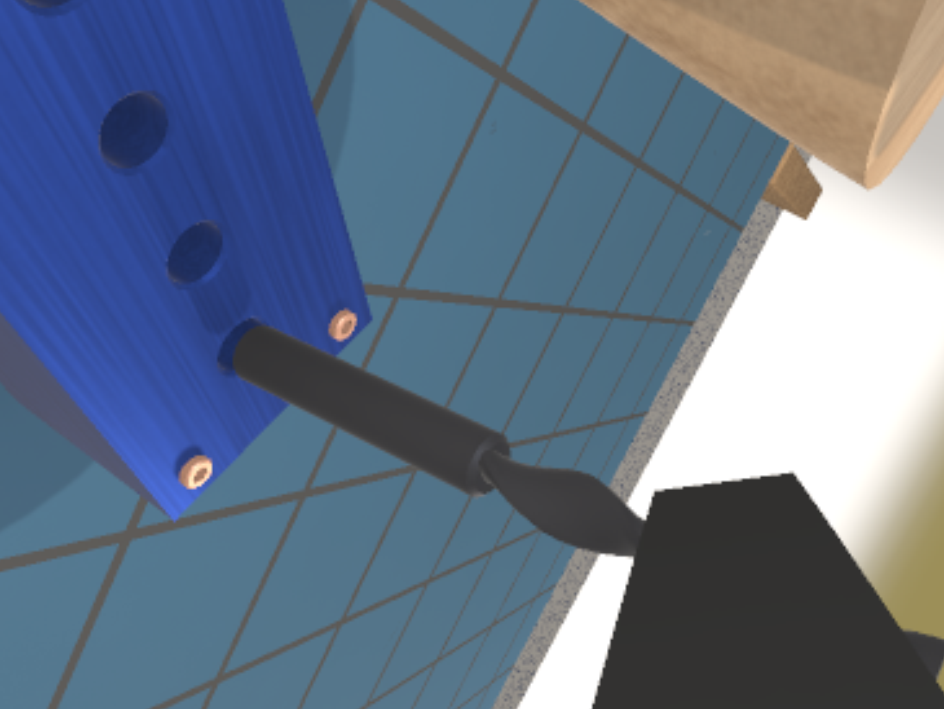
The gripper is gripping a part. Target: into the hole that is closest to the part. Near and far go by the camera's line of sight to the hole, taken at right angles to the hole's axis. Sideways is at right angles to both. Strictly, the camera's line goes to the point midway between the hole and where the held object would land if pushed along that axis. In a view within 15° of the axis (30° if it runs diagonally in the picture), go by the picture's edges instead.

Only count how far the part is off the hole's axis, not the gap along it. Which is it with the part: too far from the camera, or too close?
Too close to the camera, 1.2 mm.
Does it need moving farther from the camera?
Yes.
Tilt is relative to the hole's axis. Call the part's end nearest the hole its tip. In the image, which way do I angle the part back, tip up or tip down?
Tip up
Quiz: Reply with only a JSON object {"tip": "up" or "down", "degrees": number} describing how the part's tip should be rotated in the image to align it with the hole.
{"tip": "up", "degrees": 5.4}
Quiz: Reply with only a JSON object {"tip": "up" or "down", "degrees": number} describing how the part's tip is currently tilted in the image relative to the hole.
{"tip": "down", "degrees": 5.4}
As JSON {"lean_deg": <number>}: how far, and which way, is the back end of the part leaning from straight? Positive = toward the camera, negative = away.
{"lean_deg": 11.5}
